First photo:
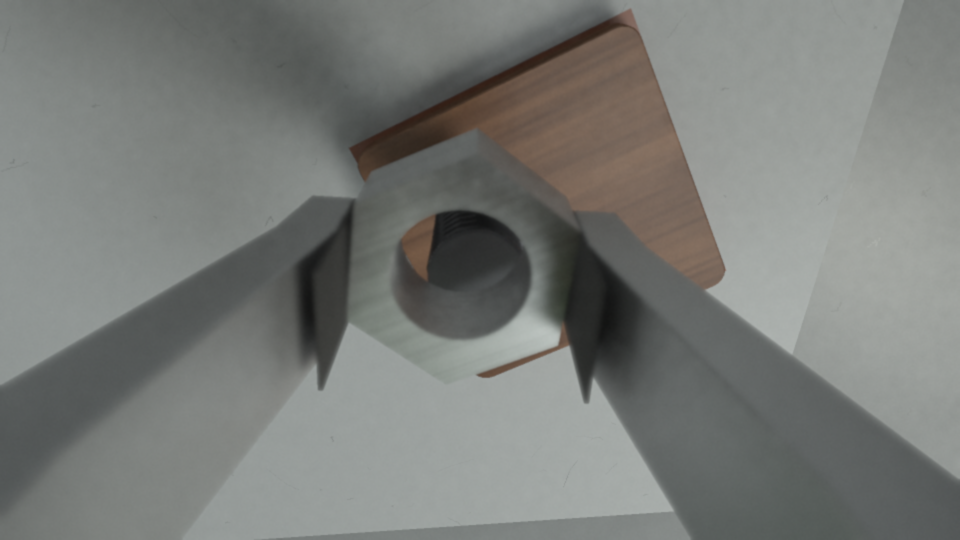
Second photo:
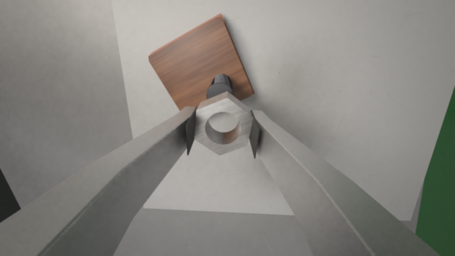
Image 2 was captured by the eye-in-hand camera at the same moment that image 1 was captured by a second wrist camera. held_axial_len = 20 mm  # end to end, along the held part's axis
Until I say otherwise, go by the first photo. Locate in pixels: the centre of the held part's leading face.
(462, 236)
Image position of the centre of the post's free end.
(477, 277)
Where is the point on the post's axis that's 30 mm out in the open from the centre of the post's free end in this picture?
(477, 343)
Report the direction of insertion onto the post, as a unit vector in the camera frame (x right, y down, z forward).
[0.00, -0.40, 0.92]
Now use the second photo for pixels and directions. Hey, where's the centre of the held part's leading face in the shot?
(223, 118)
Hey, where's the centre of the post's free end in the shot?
(220, 96)
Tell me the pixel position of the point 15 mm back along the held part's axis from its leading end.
(223, 125)
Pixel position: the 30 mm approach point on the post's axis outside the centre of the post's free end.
(218, 107)
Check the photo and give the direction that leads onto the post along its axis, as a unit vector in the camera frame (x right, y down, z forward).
[0.00, -0.40, 0.92]
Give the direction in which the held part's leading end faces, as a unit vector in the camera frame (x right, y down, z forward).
[0.00, -0.40, 0.92]
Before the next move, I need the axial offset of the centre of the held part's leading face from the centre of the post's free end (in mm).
12.5
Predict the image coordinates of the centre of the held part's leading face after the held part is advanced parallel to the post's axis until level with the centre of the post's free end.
(223, 113)
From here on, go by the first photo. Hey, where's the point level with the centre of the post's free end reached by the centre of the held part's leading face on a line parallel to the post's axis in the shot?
(463, 216)
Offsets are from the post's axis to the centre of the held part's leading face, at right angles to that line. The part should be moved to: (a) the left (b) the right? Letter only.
b
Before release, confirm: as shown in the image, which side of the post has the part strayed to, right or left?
Left
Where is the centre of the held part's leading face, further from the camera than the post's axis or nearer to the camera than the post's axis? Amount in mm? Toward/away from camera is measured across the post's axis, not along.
14.7 mm nearer
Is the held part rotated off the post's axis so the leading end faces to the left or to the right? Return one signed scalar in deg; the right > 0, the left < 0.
0
